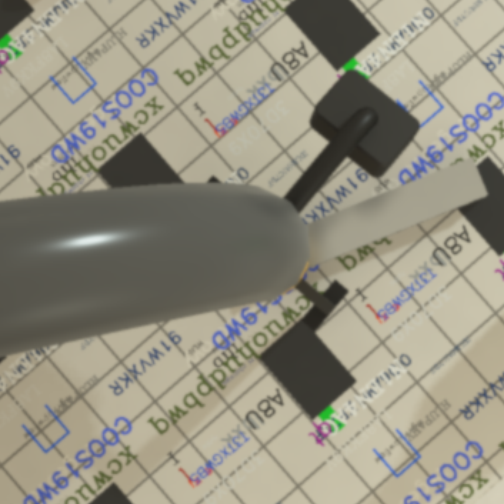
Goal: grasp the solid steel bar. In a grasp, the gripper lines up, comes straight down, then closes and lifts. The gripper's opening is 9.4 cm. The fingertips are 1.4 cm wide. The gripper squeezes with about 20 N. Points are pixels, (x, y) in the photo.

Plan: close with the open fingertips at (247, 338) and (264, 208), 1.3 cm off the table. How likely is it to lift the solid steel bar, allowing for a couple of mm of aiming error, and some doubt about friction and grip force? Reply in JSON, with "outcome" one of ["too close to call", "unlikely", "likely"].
{"outcome": "unlikely"}
